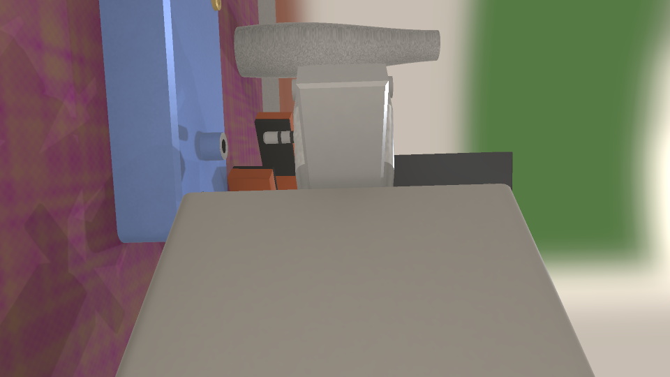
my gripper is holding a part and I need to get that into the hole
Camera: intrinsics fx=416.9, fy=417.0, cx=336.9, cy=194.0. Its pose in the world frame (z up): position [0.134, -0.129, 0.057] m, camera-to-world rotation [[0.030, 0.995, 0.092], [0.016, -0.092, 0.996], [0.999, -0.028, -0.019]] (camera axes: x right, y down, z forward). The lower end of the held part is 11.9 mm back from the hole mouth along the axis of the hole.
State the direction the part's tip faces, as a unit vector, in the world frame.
[0.01, 0.00, -1.00]

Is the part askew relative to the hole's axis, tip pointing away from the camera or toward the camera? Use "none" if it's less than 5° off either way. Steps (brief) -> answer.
If it were straight, the part would be seen about 79° from end-on
It's seen about 80° from end-on
Its back end leans 80 - 79 = 1° away from the camera, so its tip points toward the camera
Answer: none

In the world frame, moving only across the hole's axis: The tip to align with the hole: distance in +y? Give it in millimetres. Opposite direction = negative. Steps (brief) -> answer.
Move down in the image ≈ 2.0 mm, along [1.00, 0.04, 0.00]
Move away from the camera ≈ 0.1 mm, along [-0.04, 1.00, 0.00]
y: 2.0 × 0.04 + 0.1 × 1.0 = 0.2 mm
Answer: 0.2

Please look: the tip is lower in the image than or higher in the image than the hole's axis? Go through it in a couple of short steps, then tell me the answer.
Tip at (264, 138), hole at (223, 146)
Gap along the axis ≈ 11.9 mm
Pushed straight in, it lands at (223, 139)
Its miss has a component of 7.0 px up in the image
Scale that way ≈ 3.48 px/mm
Offset = 7.0 / 3.48 = 2.0 mm
Answer: higher

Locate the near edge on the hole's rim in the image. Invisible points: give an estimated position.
(221, 146)

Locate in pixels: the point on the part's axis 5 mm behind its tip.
(281, 137)

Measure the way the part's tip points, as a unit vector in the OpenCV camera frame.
[-1.00, 0.03, 0.01]

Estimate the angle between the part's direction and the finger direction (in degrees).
90°

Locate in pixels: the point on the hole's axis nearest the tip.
(264, 144)
